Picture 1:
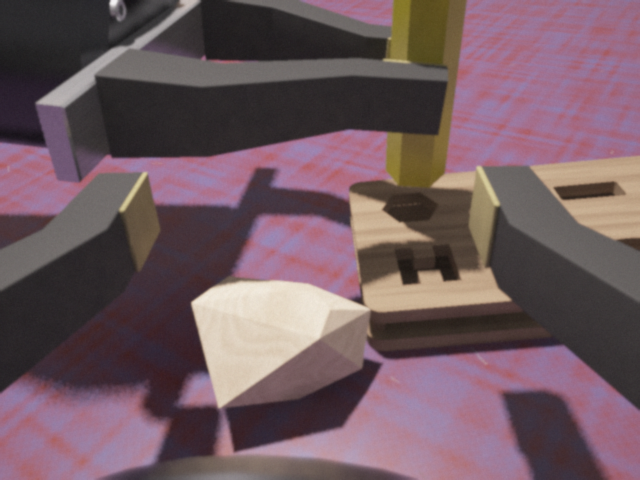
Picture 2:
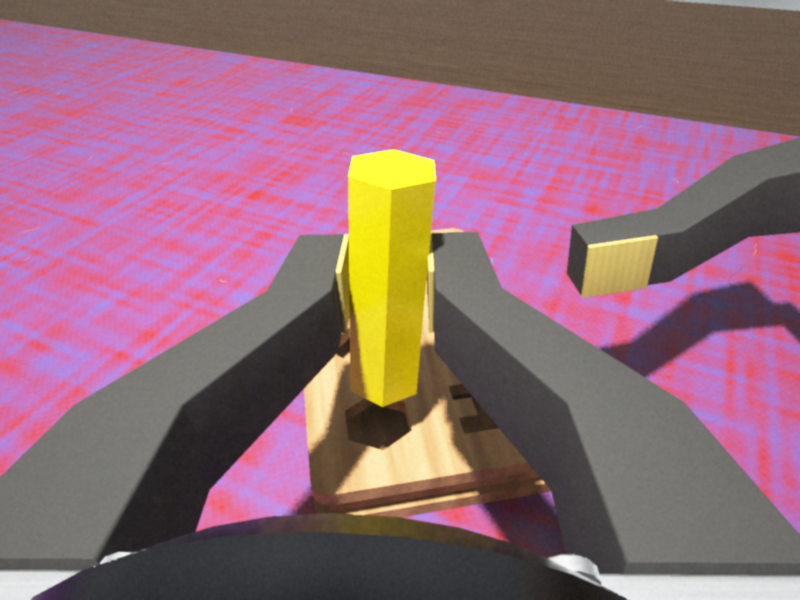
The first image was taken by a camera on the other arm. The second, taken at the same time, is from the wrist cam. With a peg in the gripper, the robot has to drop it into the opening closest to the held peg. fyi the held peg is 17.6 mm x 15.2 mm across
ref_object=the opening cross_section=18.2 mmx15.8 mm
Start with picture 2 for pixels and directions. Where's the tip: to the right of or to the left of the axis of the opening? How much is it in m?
Right, 0.0020 m
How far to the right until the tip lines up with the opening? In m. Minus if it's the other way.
-0.0020
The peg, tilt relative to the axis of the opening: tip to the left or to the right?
Left
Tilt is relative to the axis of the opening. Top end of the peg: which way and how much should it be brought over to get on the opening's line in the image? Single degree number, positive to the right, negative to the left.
-3°
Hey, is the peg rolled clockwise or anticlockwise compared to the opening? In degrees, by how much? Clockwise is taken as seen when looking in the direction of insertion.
Clockwise, 11°
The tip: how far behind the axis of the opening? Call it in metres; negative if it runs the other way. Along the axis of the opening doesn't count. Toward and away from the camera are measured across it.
0.0012
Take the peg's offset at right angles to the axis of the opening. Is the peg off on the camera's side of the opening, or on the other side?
the other side
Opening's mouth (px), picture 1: (410, 207)
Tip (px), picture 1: (414, 172)
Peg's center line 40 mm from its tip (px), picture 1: (426, 39)
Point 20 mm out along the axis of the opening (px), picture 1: (410, 150)
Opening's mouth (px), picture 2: (377, 420)
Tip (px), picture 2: (384, 379)
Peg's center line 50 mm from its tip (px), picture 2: (392, 183)
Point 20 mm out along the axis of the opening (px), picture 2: (375, 365)
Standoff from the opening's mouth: 0.0139 m
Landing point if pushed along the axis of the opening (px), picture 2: (385, 416)
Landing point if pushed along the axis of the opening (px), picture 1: (414, 210)
